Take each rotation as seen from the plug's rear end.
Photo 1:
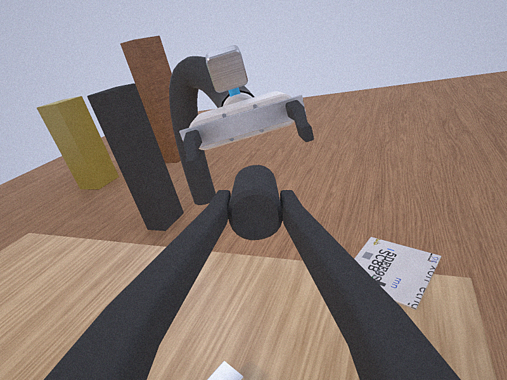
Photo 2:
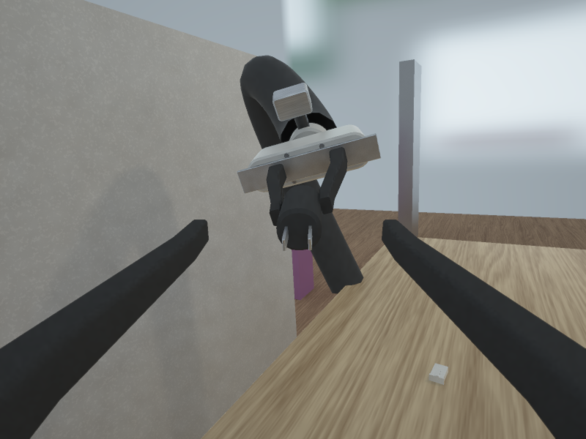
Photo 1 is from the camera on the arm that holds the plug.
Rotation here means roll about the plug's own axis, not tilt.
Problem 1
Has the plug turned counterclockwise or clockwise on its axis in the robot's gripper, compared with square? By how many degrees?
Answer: Counterclockwise, 12°

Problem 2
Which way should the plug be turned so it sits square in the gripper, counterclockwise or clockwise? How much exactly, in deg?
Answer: Clockwise, 12°
